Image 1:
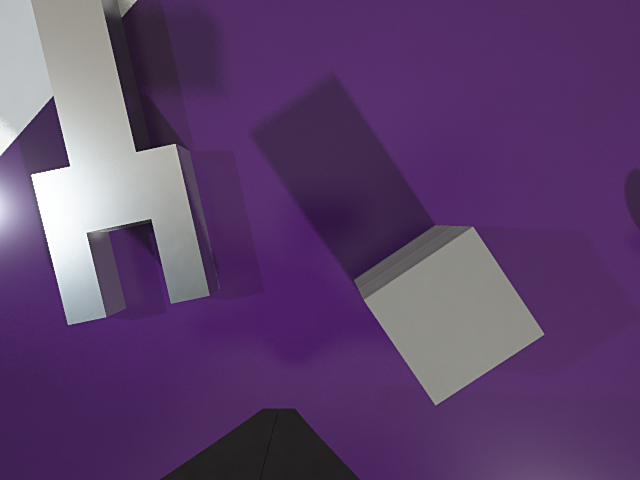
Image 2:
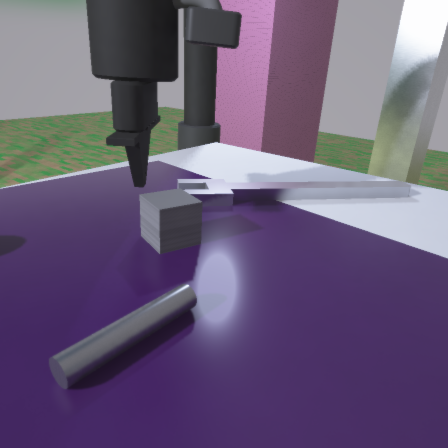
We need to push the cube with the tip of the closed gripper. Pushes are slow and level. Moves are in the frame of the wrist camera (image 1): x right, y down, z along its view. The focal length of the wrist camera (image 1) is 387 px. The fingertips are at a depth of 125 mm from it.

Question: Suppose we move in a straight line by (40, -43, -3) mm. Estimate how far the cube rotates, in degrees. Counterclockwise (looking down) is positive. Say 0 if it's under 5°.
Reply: -34

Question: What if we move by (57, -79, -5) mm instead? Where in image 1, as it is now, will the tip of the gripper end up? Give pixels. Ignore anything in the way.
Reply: (462, 171)

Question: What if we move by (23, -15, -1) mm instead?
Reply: (350, 374)
